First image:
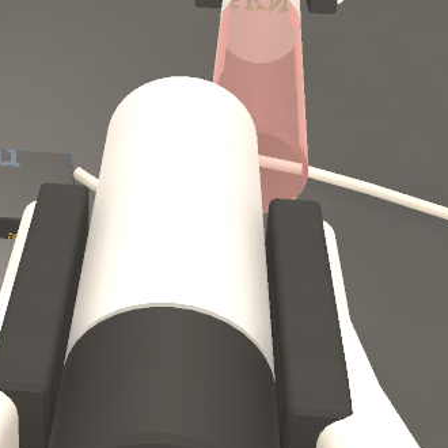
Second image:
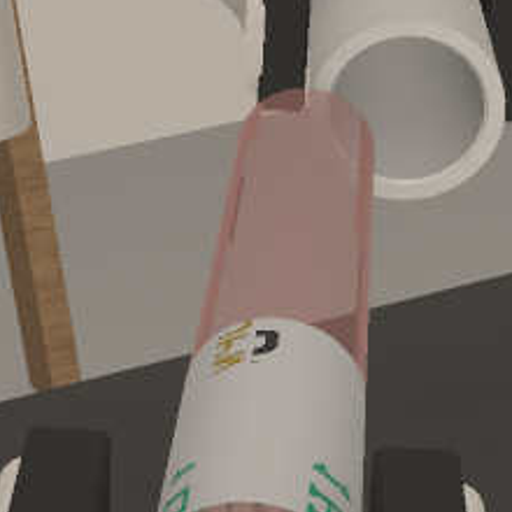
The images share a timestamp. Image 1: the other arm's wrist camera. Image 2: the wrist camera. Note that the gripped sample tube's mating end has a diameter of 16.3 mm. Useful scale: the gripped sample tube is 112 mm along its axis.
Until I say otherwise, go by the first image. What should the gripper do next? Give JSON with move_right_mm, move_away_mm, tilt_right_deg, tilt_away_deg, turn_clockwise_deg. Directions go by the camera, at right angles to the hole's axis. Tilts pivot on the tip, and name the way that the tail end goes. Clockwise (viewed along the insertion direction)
{"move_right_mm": -11.2, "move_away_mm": -5.8, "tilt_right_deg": -3, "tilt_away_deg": 0, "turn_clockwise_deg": 0}
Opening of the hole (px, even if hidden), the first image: (181, 142)
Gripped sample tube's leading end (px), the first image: (254, 173)
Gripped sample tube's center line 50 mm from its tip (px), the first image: (259, 37)
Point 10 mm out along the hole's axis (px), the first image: (183, 110)
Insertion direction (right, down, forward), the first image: [-0.11, 0.45, -0.89]
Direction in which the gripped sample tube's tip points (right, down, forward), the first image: [-0.16, 0.44, -0.88]
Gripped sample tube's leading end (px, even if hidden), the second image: (306, 148)
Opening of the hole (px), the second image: (407, 112)
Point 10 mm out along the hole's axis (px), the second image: (411, 147)
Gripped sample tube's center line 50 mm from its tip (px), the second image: (278, 366)
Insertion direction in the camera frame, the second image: [0.07, -0.46, 0.88]
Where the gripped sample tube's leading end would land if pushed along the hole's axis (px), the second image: (306, 146)
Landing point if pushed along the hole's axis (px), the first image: (254, 175)
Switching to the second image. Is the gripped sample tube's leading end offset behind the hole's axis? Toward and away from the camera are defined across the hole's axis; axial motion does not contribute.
Yes
